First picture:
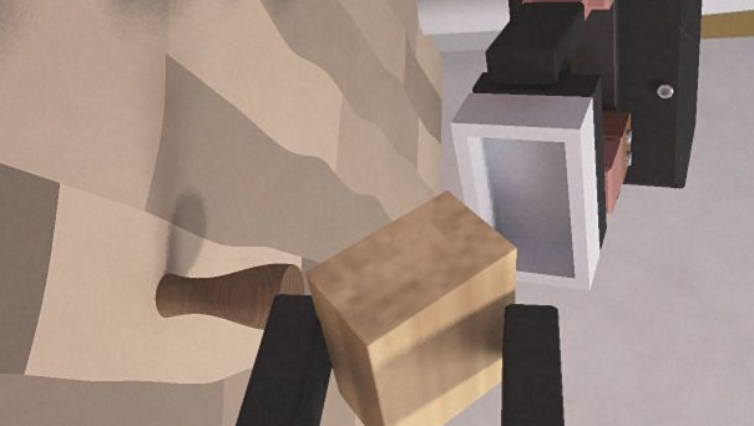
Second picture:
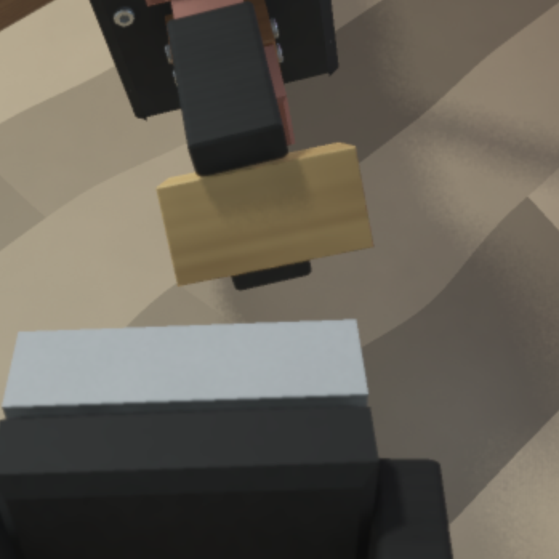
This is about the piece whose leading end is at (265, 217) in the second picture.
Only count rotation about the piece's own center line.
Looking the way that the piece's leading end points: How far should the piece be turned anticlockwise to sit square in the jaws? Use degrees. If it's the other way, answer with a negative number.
-3
